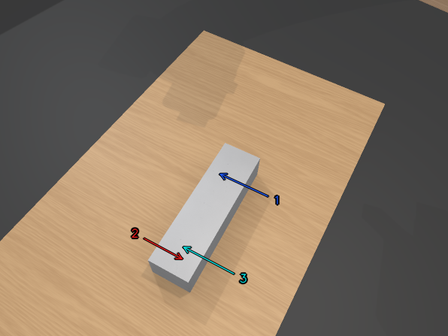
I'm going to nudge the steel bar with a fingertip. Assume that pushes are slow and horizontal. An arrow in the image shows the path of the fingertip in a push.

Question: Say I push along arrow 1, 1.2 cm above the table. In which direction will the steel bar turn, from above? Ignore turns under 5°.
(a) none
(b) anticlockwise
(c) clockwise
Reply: b
